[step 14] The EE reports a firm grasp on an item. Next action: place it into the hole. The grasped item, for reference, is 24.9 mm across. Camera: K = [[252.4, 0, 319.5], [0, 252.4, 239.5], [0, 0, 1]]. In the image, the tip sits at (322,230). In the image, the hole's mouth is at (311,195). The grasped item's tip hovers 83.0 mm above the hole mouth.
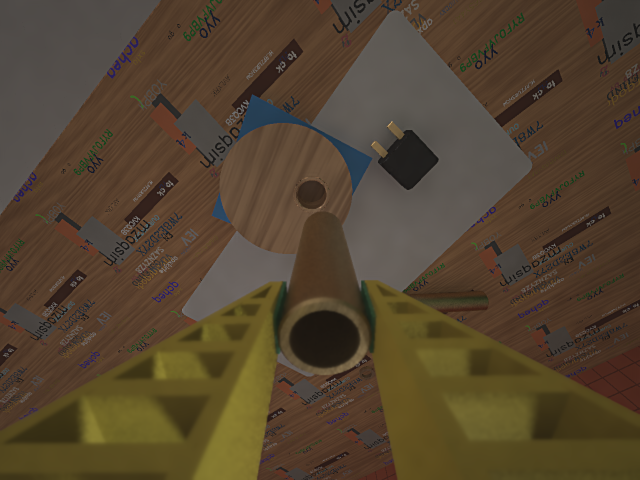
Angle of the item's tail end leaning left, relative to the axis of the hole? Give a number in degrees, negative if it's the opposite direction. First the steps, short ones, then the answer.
Tip at (322,230)
50 mm back along its center line: (323,264)
If it were straight, that would be at (328,272)
The difference has a component of 4.8 px left
At about 2.25 px/mm, that's 4.8 / 2.25 = 2.1 mm
Its tail end leans asin(2.1 / 50) = 2° that way, so its tip points right
Answer: 2

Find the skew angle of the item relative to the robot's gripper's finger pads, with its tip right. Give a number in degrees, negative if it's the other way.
0

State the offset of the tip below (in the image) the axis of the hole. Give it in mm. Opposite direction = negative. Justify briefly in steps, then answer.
Tip at (322,230), hole at (311,195)
Gap along the axis ≈ 83.0 mm
Pushed straight in, it lands at (318,197)
Its miss has a component of 2.6 px down in the image
Scale that way ≈ 1.06 px/mm
Offset = 2.6 / 1.06 = 2.5 mm
Answer: 2.5

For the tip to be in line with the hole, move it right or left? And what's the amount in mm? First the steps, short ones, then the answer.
Tip at (322,230), hole at (311,195)
Gap along the axis ≈ 83.0 mm
Pushed straight in, it lands at (318,197)
Its miss has a component of 6.7 px right
Scale that way ≈ 1.08 px/mm
Offset = 6.7 / 1.08 = 6.2 mm
Answer: left, 6.2 mm

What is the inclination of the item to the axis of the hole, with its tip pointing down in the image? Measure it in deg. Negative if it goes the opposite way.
5

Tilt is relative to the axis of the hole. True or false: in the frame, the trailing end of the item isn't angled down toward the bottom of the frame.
True
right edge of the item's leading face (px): (342,230)
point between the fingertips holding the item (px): (323,296)
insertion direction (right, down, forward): [-0.04, -0.40, 0.92]
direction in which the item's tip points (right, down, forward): [0.01, -0.33, 0.94]
